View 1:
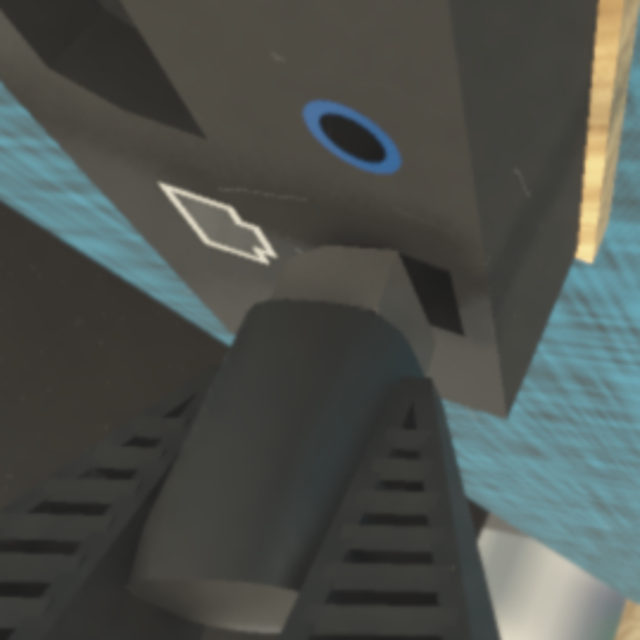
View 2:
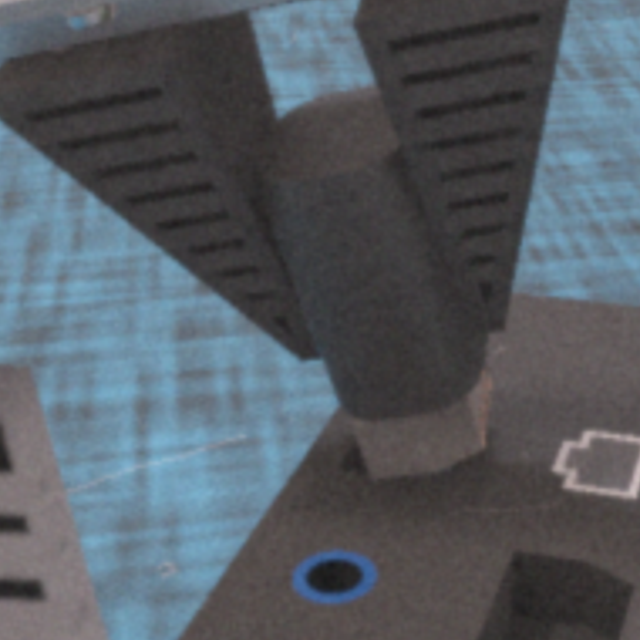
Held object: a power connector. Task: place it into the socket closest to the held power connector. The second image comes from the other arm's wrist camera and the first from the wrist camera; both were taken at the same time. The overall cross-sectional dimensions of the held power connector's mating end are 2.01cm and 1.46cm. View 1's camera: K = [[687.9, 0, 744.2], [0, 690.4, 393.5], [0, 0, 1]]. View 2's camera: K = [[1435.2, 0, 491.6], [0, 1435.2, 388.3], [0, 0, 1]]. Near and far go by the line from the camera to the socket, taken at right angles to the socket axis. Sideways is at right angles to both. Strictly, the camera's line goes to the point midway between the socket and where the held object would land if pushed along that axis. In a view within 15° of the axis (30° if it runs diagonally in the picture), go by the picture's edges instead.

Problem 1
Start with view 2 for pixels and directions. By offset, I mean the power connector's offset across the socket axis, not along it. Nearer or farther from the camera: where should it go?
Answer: farther
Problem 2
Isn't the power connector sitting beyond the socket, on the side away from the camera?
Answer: No
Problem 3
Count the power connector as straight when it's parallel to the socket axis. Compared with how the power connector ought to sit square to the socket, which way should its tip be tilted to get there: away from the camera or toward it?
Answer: Toward it
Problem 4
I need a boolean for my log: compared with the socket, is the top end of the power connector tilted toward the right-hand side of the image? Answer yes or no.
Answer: no
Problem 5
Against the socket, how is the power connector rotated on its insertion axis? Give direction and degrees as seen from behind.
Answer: Anticlockwise 9°
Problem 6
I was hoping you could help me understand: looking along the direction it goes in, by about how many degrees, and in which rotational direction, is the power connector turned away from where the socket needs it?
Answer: 9° counterclockwise
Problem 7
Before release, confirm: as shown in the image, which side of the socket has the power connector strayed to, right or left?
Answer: Right
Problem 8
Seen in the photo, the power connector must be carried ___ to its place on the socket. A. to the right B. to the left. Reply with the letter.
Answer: B
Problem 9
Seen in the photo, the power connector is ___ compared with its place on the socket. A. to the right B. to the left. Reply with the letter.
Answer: A
